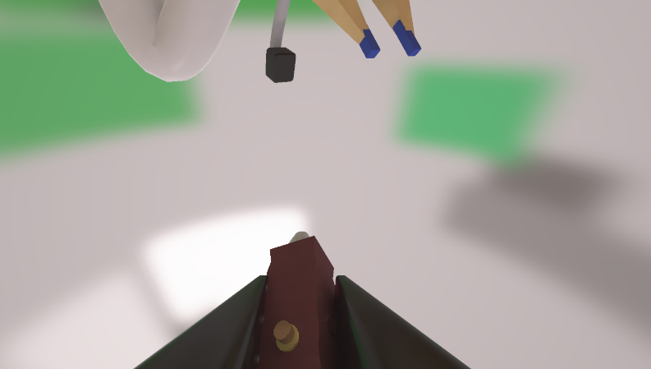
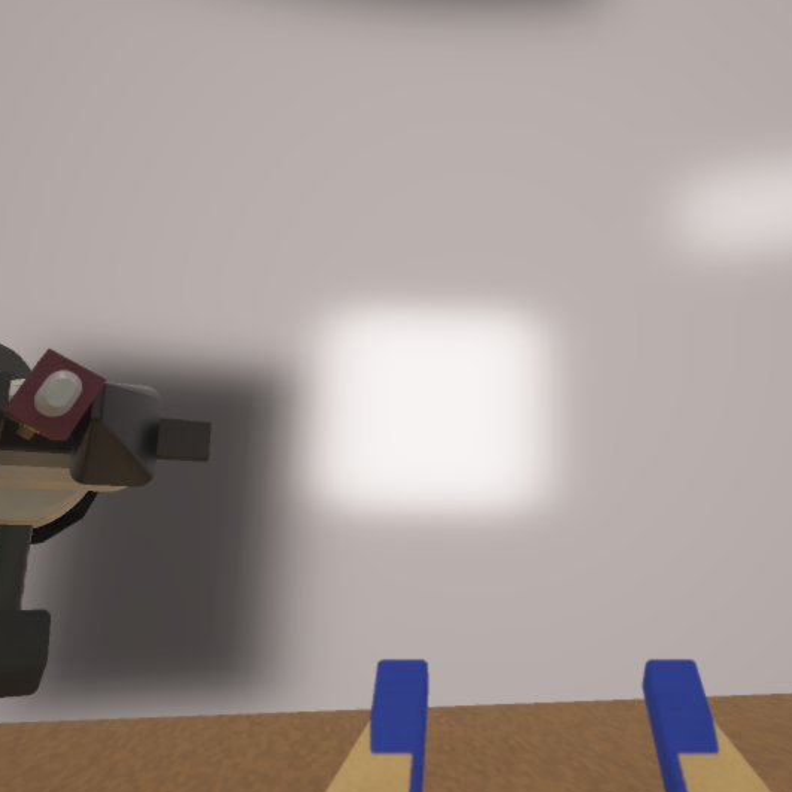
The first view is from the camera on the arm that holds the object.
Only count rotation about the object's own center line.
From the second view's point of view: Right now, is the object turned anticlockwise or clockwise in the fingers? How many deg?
clockwise, 24°
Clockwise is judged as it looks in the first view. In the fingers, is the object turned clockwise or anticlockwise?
anticlockwise
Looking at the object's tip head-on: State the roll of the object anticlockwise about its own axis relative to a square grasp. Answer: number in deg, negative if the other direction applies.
-24
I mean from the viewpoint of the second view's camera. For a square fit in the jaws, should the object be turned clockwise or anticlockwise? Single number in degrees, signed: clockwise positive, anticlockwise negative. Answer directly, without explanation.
-24
